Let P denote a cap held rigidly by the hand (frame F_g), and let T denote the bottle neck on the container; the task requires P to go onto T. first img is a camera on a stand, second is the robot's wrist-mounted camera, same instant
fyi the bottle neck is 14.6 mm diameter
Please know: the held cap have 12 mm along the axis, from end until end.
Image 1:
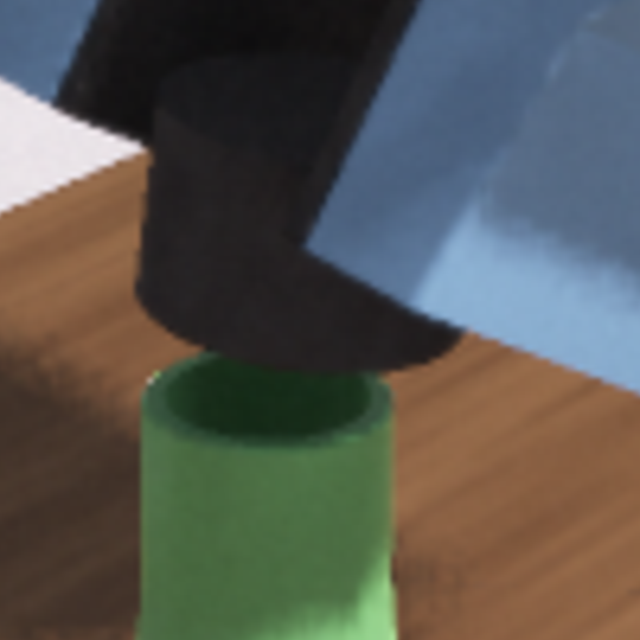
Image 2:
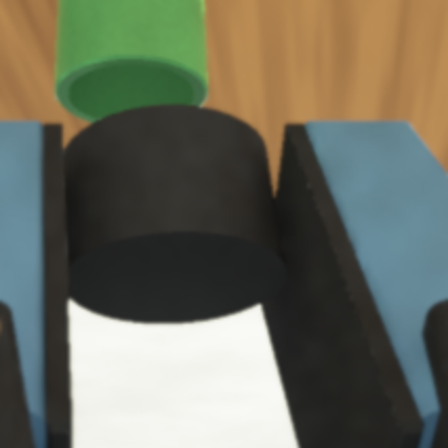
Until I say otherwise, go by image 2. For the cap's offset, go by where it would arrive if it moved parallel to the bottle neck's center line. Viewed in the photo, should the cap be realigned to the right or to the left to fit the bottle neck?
Left

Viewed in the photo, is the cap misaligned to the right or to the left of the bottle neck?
Right

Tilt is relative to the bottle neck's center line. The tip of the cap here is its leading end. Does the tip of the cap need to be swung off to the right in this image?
Yes.

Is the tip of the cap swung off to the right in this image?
No.

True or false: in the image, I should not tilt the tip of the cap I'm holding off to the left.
True

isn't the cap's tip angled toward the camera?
no

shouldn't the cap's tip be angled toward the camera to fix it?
yes
